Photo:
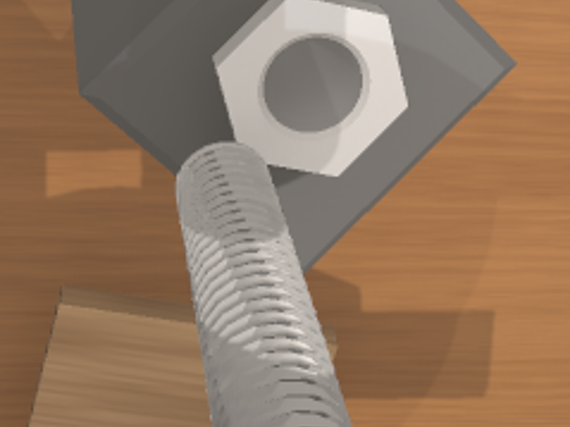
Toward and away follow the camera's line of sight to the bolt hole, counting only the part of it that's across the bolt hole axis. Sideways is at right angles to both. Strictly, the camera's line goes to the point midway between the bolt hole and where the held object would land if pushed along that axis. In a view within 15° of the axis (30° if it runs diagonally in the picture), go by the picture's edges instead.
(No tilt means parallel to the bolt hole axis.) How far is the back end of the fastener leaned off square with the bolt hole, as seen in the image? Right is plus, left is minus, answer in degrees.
-2°
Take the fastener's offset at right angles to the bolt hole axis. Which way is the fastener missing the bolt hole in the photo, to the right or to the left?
It's missing it to the left.
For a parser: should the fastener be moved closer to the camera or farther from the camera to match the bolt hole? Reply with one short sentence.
It should be moved closer to the camera.
